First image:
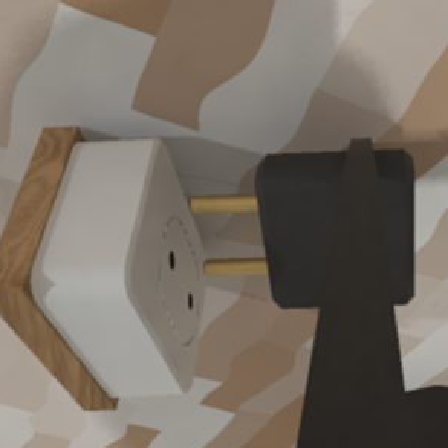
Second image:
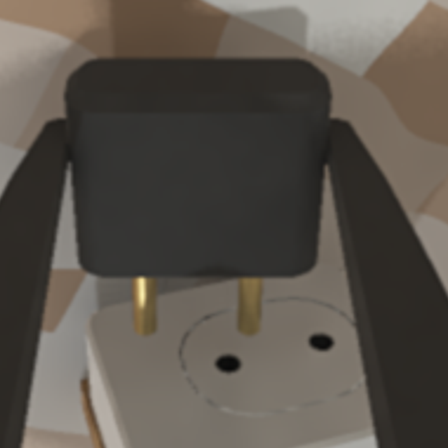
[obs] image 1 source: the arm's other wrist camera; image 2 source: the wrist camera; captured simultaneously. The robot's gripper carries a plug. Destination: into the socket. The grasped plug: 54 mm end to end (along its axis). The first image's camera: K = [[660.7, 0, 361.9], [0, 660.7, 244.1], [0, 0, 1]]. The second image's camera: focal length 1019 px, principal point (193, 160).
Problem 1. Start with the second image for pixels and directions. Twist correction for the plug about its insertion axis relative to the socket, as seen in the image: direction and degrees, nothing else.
counterclockwise 17.6°
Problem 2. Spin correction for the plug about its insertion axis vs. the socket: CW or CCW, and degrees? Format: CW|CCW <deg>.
CCW 17.6
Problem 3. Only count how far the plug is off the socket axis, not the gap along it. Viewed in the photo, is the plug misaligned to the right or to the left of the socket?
Left
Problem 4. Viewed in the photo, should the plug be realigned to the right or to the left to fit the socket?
Right
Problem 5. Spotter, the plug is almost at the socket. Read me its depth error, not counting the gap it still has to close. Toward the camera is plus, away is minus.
+2.5 mm
